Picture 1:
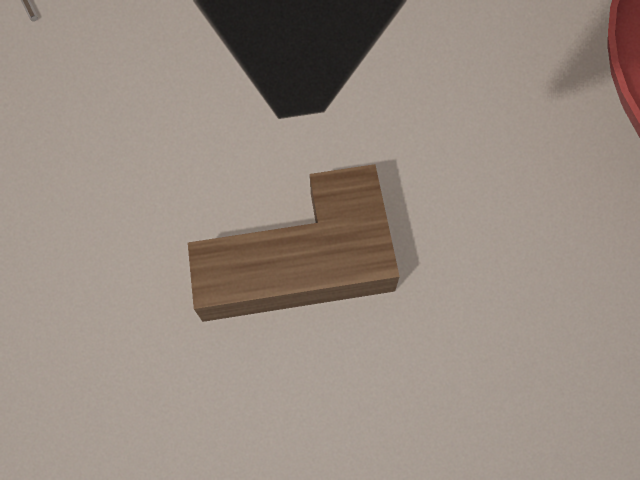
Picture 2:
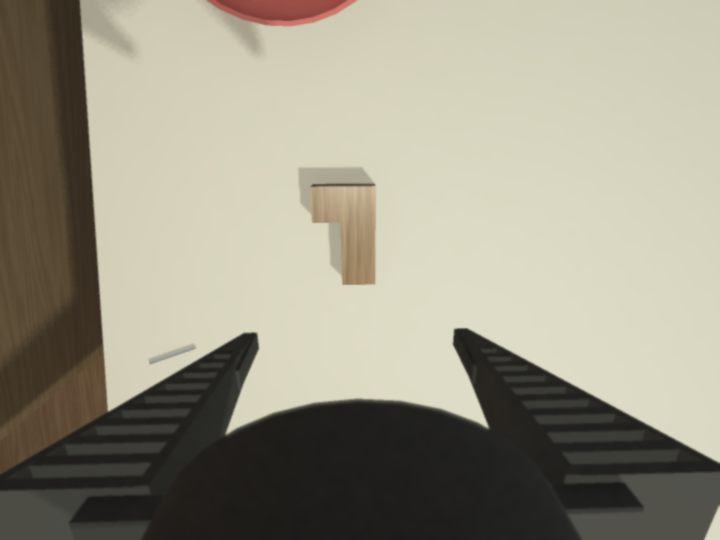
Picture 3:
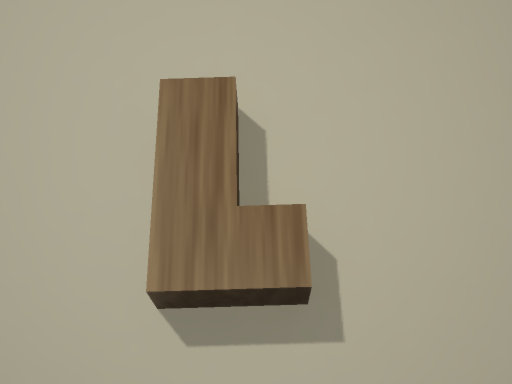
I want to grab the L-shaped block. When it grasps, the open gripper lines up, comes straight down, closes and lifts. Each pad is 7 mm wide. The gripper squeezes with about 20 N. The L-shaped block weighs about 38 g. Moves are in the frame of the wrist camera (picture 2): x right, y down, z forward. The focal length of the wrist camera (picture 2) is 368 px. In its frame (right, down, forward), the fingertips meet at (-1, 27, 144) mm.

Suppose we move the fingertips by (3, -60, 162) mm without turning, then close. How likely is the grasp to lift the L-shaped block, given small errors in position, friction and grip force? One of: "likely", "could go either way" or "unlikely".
could go either way

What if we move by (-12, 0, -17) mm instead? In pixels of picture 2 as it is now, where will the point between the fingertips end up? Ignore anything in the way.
(321, 347)

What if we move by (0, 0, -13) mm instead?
(355, 345)

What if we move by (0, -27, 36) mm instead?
(356, 269)

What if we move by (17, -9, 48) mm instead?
(390, 303)

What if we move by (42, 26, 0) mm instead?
(464, 404)

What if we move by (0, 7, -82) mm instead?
(351, 474)

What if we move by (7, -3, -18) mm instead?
(376, 338)

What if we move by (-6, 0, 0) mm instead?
(341, 338)
